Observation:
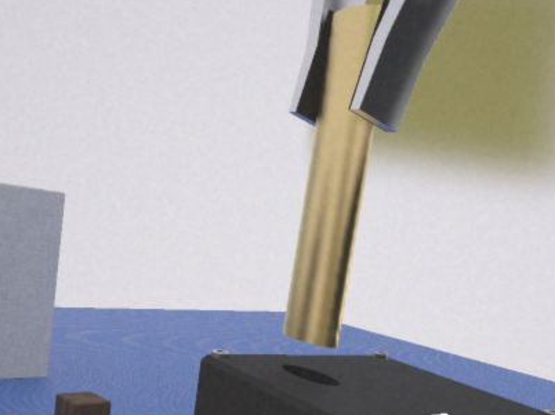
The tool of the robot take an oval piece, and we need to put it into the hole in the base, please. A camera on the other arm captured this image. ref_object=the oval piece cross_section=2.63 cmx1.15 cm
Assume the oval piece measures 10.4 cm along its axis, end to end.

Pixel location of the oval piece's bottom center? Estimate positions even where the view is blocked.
(309, 339)
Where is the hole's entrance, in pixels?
(310, 374)
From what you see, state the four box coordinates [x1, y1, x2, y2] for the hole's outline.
[281, 365, 340, 385]
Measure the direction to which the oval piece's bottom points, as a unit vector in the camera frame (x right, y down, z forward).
[-0.16, 0.98, 0.10]
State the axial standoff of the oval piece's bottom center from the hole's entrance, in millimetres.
11.8 mm
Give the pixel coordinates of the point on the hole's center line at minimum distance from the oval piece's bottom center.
(315, 339)
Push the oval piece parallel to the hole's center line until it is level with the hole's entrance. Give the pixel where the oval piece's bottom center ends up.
(304, 374)
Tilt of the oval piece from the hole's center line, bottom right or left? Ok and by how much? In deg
Left, 1 deg
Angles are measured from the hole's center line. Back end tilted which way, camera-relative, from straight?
Away from the camera.
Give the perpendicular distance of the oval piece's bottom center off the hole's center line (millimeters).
2.5 mm
